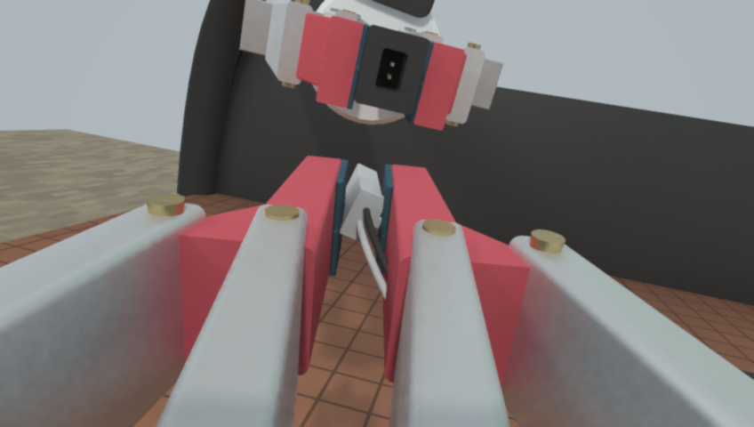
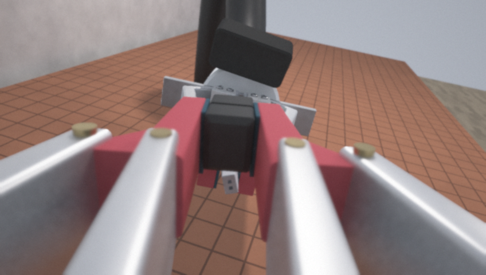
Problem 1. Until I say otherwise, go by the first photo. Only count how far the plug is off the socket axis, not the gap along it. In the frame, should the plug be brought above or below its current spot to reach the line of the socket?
Above
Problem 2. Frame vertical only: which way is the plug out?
Toward the bottom
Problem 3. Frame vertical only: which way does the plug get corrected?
Toward the top
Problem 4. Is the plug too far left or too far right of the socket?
left
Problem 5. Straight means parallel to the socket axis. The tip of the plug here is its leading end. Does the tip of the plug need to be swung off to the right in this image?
Yes.
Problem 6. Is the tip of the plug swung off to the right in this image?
No.
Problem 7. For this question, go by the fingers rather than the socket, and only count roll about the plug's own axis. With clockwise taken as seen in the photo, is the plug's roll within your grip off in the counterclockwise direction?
No
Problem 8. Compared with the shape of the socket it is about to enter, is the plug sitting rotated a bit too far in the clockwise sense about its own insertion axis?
Yes
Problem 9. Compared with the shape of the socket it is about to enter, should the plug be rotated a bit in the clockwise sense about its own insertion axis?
No
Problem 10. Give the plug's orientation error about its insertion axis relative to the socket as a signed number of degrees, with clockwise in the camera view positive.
14°
